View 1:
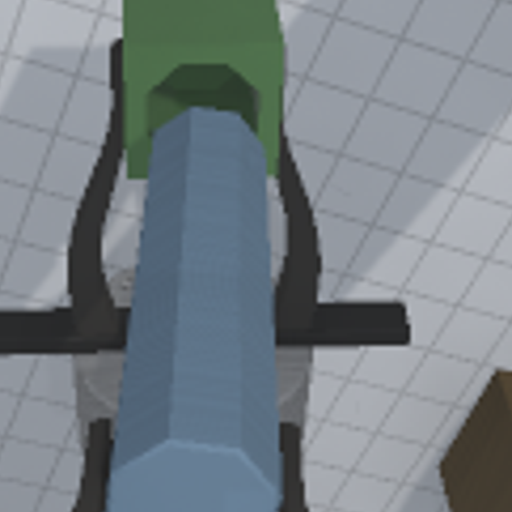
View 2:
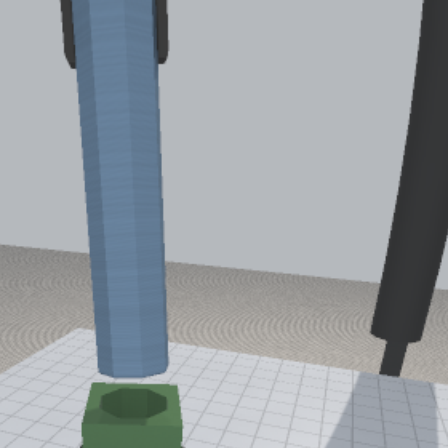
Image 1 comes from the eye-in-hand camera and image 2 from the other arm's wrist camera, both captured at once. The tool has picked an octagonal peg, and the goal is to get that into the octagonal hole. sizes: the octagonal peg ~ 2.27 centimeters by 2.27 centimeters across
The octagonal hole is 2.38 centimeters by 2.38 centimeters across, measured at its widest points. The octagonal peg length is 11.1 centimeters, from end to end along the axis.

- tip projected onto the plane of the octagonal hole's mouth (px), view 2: [133, 405]
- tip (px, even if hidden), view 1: [206, 159]
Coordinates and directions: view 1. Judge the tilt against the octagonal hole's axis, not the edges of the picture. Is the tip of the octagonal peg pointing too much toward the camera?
No
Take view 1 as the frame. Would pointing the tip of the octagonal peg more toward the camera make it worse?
No
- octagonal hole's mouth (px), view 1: [202, 113]
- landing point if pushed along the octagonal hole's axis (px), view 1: [203, 124]
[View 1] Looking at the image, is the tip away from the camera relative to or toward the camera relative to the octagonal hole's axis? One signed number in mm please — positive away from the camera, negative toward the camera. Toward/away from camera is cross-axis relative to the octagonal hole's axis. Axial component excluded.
2.5
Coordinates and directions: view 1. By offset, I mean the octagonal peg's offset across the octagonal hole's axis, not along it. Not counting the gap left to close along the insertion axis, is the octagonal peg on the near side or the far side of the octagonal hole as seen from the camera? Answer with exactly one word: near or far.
far
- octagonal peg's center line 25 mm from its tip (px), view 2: [130, 296]
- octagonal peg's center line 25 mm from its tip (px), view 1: [203, 216]
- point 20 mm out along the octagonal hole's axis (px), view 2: [134, 349]
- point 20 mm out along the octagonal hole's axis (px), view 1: [208, 167]
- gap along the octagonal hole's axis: 13.4 mm
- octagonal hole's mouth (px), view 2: [133, 402]
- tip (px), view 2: [134, 370]
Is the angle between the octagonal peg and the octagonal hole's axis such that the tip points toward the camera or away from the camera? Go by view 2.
toward
